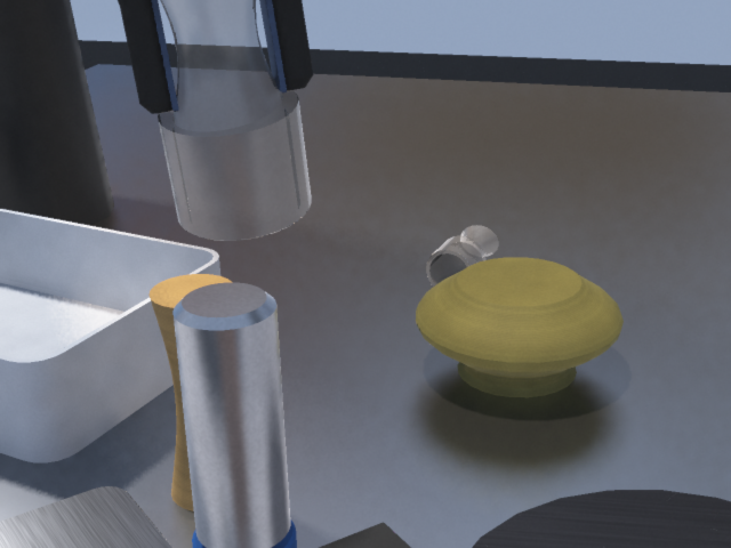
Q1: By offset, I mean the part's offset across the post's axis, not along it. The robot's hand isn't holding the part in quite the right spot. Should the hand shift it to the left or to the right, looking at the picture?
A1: It should shift it to the left.
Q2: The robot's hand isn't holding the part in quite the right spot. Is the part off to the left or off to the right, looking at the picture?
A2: It's off to the right.
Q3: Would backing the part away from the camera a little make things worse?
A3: Yes
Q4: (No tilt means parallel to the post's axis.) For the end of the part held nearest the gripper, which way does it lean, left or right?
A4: left
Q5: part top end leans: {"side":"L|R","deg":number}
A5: {"side":"L","deg":4.6}
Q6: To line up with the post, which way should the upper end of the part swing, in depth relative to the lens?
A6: Away from the lens
